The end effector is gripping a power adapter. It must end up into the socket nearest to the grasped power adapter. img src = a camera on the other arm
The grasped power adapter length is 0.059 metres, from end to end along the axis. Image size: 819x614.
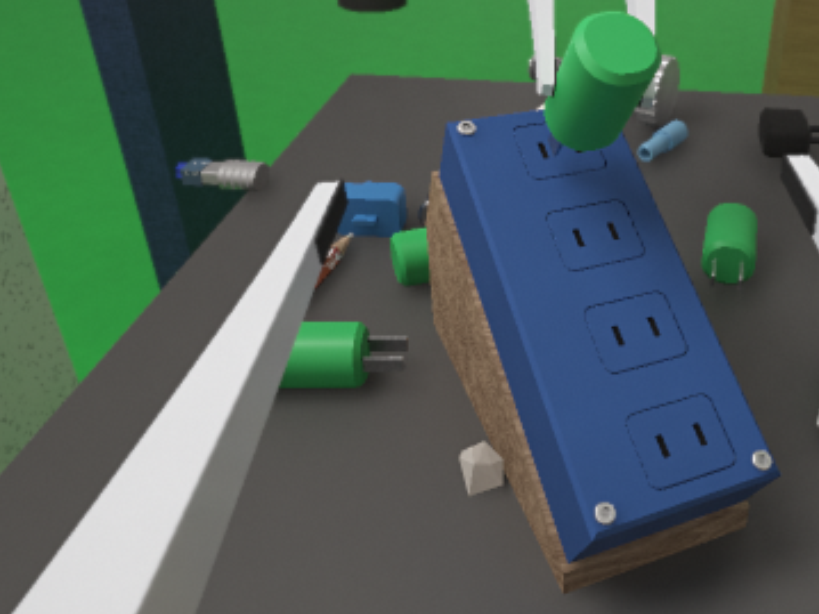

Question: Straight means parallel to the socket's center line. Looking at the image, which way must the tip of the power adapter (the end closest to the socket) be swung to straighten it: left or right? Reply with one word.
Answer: right
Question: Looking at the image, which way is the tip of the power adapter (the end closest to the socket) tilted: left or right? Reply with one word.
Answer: left
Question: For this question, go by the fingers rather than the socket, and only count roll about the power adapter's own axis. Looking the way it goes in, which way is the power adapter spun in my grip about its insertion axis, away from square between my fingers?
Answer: Counterclockwise
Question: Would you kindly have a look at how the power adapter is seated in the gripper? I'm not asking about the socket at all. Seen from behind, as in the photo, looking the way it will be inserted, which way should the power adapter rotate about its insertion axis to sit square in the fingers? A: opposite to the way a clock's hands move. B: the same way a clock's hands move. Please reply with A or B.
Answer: B
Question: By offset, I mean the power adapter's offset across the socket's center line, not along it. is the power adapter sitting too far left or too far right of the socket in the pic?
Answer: too far right
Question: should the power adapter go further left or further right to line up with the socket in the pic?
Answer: further left
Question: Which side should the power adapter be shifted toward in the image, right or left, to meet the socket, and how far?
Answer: Left, 2.7 mm
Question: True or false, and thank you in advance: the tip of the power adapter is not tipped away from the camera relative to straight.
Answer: False
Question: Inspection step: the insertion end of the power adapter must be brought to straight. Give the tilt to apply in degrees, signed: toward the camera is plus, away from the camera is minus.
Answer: 7°
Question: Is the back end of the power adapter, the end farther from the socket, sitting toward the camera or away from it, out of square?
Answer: Toward the camera
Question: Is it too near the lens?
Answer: Yes
